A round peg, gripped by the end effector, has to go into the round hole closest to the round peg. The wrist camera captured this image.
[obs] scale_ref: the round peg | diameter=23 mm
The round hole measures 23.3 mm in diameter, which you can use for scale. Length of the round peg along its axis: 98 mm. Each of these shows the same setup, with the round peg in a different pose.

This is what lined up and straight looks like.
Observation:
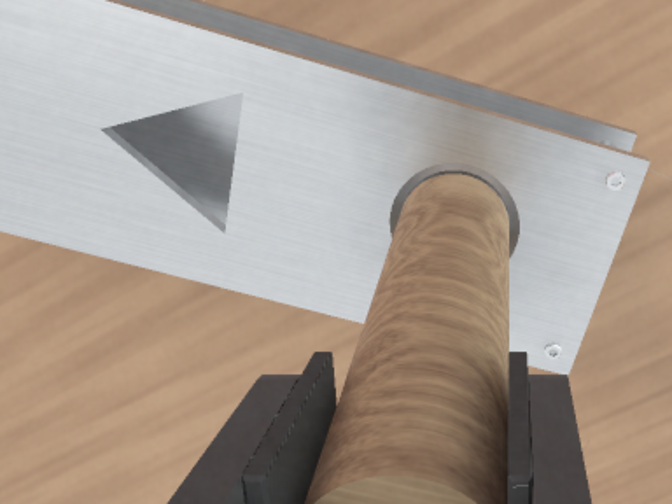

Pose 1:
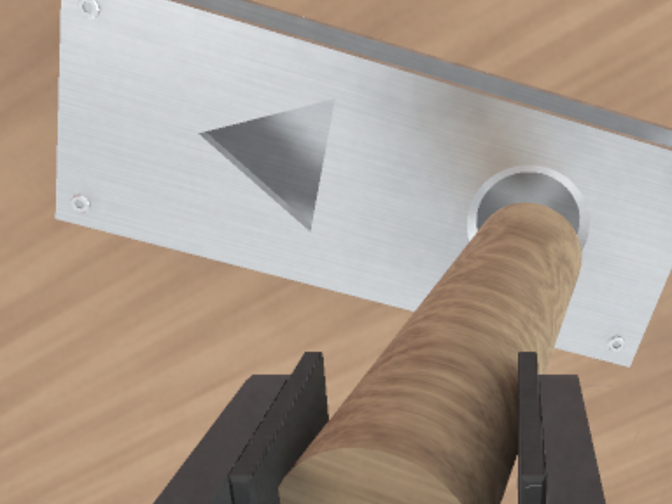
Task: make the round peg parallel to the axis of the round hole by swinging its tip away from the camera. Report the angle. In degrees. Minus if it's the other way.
-5.3
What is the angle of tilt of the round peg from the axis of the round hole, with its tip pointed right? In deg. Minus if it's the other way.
10.4
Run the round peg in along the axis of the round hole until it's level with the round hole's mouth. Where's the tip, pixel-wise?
x=527, y=236

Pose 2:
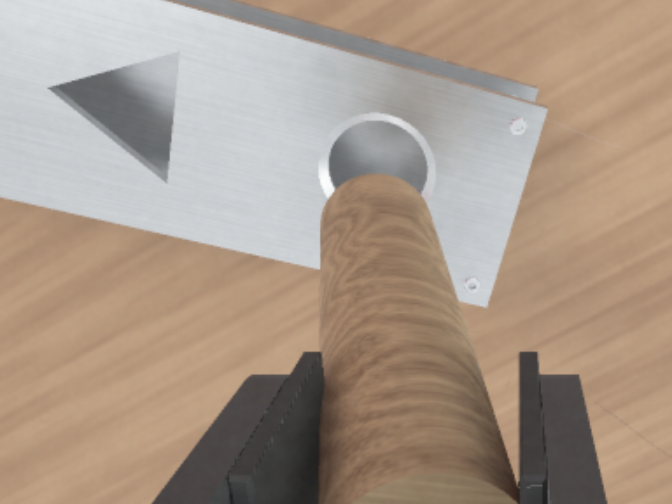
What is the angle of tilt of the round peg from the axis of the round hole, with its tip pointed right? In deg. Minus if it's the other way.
-6.4
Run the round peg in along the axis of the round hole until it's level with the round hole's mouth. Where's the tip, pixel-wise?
x=383, y=184

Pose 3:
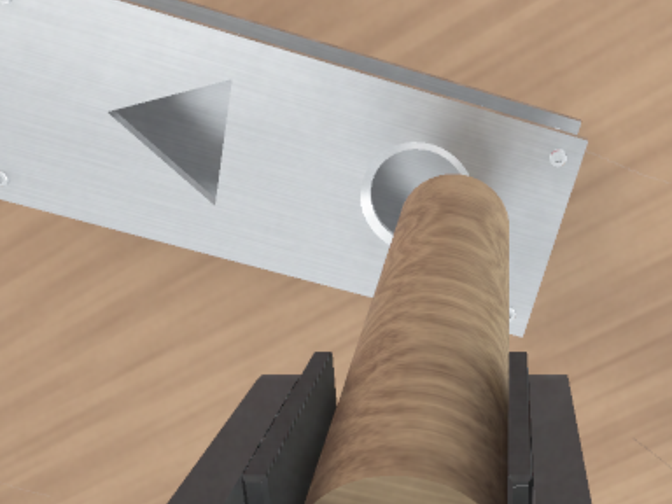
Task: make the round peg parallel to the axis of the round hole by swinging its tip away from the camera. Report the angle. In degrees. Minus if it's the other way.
2.1
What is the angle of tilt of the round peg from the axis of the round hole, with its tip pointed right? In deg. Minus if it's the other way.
-0.7
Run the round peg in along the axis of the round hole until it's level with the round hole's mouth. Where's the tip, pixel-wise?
x=461, y=192

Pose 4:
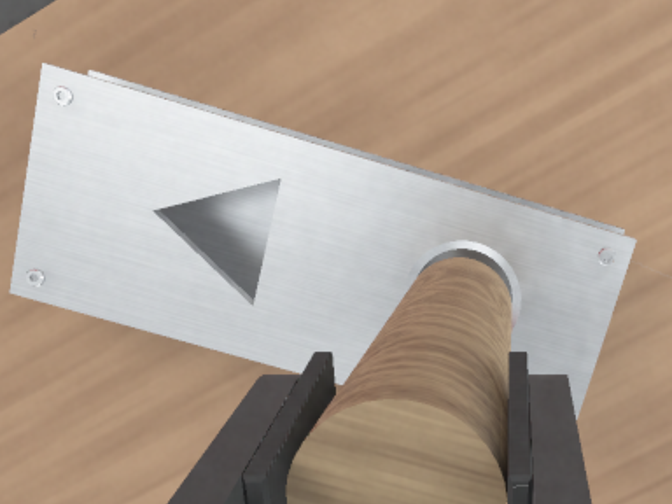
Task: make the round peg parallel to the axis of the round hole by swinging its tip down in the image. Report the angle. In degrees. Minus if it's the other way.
0.1
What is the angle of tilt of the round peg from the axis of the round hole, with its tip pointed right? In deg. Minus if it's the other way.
0.4
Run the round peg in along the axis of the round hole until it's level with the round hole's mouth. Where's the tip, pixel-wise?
x=462, y=299

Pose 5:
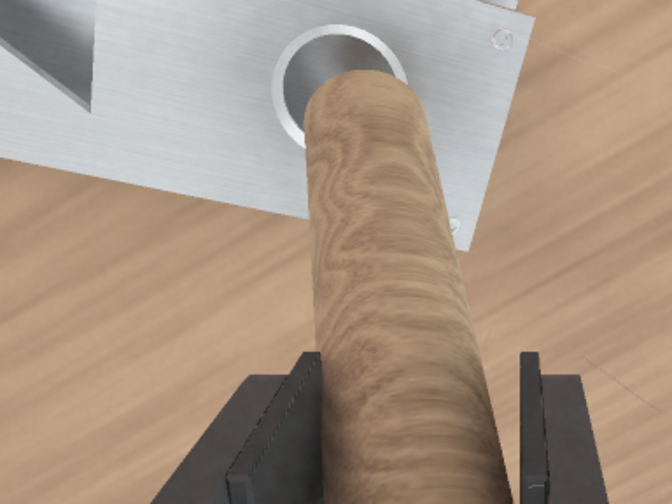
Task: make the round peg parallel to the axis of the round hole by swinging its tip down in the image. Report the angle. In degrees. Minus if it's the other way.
16.3
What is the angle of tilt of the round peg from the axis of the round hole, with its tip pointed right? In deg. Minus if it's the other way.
-2.0
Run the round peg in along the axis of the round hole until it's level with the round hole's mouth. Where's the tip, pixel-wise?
x=364, y=104

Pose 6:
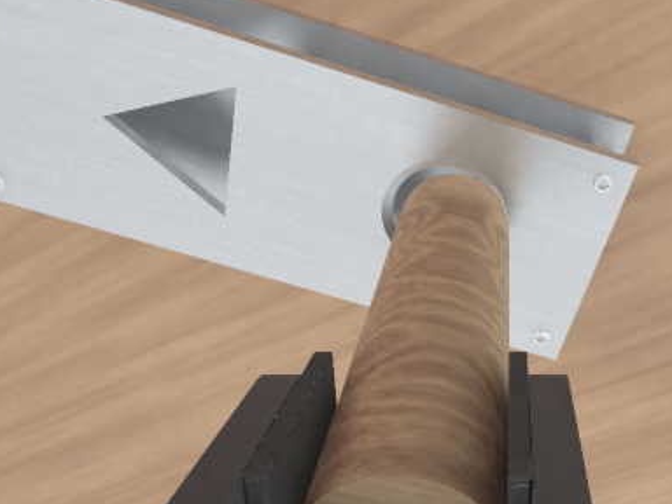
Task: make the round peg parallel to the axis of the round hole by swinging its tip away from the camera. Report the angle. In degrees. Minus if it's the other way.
-9.1
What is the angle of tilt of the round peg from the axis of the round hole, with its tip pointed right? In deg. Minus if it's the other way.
-2.1
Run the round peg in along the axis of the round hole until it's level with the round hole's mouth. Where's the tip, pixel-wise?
x=457, y=218
